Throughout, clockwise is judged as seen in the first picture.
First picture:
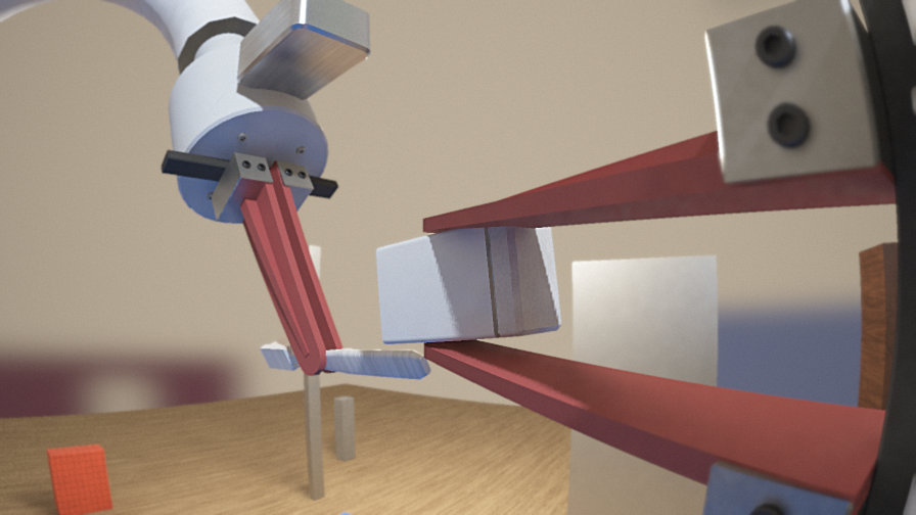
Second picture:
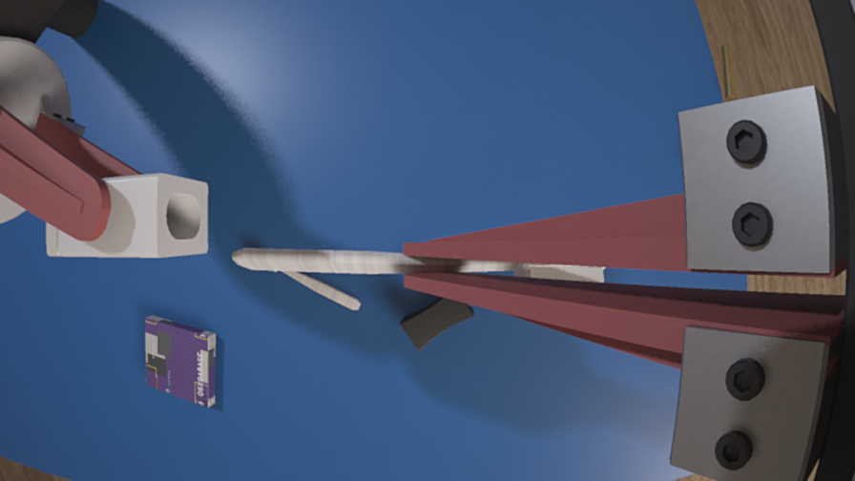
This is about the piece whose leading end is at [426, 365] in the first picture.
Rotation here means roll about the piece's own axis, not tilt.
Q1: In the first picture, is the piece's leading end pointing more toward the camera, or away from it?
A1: toward
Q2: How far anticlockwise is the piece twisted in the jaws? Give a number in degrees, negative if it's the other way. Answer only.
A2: 25
